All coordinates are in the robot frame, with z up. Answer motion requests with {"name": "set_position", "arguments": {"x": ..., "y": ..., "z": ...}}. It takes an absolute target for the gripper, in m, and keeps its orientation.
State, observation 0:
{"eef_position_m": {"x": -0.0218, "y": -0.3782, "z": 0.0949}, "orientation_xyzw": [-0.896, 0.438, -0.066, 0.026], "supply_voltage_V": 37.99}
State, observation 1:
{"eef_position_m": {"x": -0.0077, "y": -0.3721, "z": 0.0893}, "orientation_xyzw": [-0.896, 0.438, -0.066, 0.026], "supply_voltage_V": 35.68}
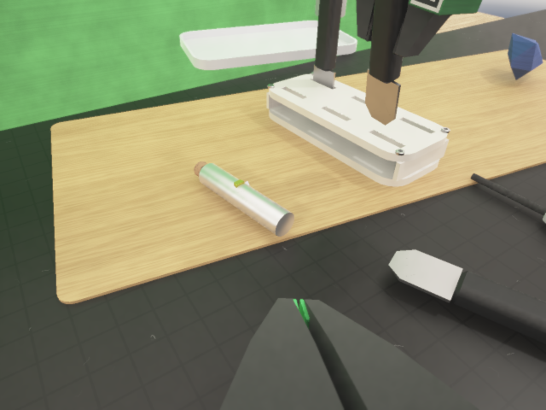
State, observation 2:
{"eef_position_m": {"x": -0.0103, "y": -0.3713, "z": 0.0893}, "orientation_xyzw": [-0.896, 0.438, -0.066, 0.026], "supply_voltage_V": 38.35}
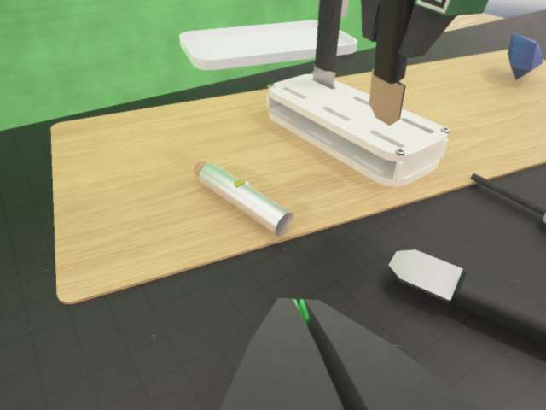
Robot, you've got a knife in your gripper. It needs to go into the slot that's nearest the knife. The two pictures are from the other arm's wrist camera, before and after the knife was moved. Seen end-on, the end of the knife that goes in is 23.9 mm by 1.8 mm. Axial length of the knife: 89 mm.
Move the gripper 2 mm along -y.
{"name": "set_position", "arguments": {"x": -0.0103, "y": -0.3733, "z": 0.0893}}
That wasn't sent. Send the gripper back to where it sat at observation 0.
{"name": "set_position", "arguments": {"x": -0.0218, "y": -0.3782, "z": 0.0949}}
